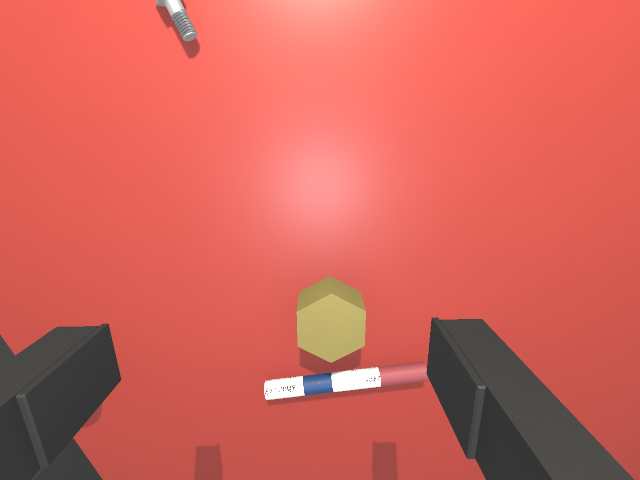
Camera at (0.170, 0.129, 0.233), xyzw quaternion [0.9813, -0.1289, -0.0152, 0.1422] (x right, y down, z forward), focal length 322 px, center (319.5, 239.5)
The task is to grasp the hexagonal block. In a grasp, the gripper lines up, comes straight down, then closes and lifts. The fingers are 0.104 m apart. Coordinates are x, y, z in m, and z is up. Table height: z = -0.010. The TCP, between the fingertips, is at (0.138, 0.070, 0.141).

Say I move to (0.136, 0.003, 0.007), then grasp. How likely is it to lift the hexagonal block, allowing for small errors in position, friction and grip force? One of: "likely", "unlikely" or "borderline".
likely

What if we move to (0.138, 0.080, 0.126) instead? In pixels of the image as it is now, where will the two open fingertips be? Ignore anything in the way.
(127, 304) and (410, 299)
